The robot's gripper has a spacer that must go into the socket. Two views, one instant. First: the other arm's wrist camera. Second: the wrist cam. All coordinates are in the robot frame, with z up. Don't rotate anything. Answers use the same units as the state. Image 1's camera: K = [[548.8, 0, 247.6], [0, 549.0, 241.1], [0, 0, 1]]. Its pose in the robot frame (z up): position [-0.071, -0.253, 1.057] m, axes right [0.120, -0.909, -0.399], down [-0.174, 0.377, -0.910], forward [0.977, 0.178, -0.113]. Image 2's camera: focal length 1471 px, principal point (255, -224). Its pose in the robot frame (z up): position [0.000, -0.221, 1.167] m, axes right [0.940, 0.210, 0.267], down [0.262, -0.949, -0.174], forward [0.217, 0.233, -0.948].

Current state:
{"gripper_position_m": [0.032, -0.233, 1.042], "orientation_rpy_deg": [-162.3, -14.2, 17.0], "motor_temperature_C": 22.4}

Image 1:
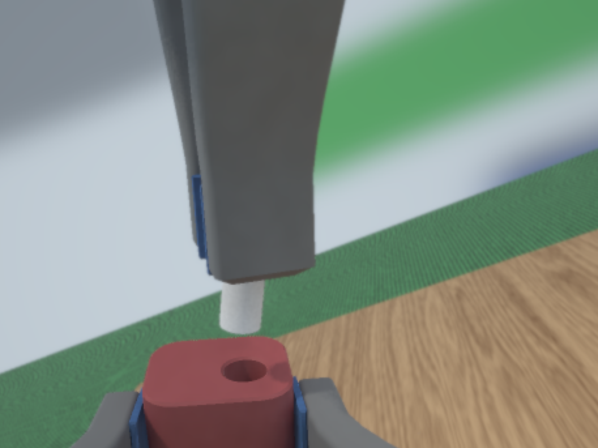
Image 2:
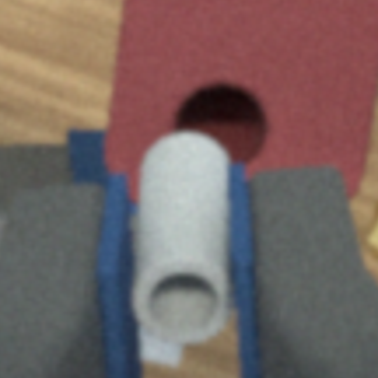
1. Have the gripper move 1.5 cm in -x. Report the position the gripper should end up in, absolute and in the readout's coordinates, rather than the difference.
[0.017, -0.233, 1.042]
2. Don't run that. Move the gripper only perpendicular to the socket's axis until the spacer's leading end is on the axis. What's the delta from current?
[0.004, 0.000, 0.000]
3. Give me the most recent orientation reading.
[-162.3, -14.2, 17.0]
